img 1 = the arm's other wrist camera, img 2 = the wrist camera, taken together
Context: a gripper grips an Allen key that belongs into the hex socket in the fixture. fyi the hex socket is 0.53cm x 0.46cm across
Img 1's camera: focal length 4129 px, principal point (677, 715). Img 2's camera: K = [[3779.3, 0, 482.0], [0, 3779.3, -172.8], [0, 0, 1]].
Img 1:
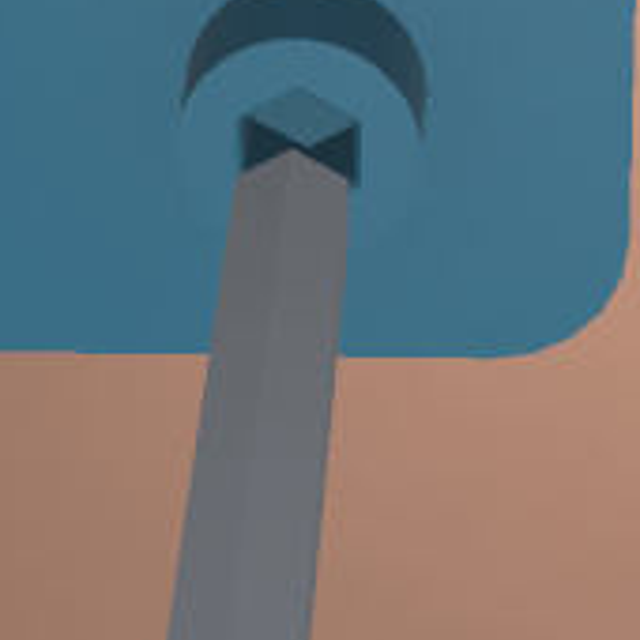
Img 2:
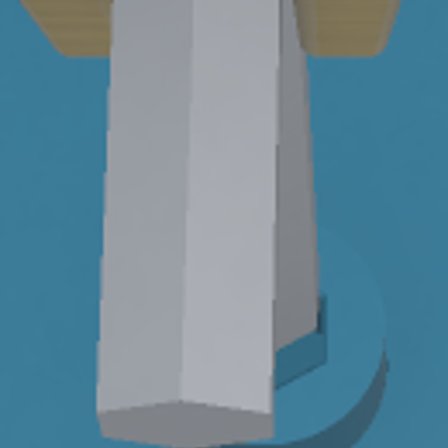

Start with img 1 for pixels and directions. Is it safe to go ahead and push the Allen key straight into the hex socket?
Yes. It's lined up and straight, so guide it straight in.
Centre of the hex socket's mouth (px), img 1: (298, 152)
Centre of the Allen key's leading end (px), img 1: (293, 203)
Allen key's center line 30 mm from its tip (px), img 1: (244, 603)
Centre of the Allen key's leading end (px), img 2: (263, 299)
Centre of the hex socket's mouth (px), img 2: (266, 328)
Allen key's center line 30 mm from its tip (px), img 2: (236, 45)
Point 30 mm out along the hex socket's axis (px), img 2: (240, 88)
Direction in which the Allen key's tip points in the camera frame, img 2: [-0.02, 0.39, 0.92]
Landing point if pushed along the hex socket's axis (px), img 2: (267, 329)
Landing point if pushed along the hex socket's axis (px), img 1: (299, 154)
